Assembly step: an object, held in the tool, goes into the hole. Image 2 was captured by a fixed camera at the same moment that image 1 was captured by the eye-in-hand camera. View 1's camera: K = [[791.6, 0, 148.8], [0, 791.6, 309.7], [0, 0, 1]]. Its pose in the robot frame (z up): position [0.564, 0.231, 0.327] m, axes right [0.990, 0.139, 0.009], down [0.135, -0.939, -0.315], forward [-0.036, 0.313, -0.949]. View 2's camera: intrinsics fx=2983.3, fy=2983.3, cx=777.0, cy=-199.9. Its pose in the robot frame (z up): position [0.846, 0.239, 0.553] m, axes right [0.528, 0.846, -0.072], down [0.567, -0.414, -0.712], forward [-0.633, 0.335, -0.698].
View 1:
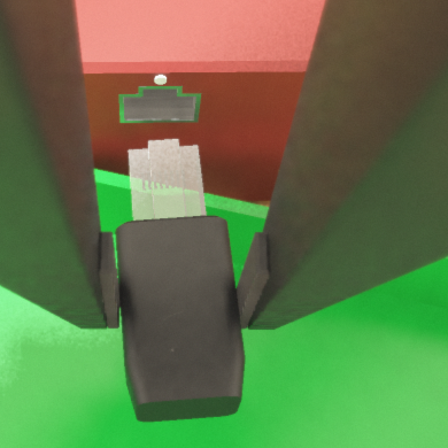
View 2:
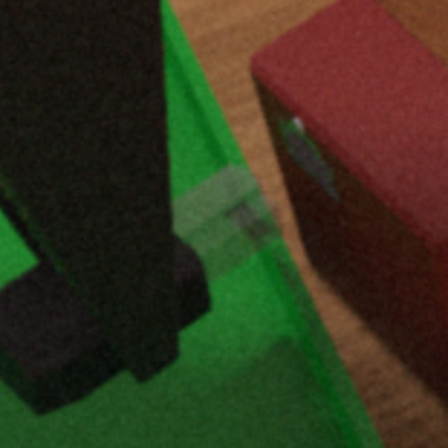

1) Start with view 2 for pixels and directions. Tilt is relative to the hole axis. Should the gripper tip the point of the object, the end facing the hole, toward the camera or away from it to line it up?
Toward the camera
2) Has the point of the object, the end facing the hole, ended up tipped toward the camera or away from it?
Away from it
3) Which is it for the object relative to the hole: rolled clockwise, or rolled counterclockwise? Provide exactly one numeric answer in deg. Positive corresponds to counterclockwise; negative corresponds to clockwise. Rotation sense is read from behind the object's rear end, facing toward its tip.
0
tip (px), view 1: (162, 157)
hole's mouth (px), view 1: (159, 108)
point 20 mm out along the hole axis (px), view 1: (161, 213)
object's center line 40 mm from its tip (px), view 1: (185, 382)
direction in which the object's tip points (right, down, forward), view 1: [-0.08, -0.92, 0.38]
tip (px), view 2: (257, 198)
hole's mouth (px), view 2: (309, 161)
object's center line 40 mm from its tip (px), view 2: (30, 350)
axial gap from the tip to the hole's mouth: 9.7 mm
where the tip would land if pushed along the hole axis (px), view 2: (311, 162)
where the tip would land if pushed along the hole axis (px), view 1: (161, 108)
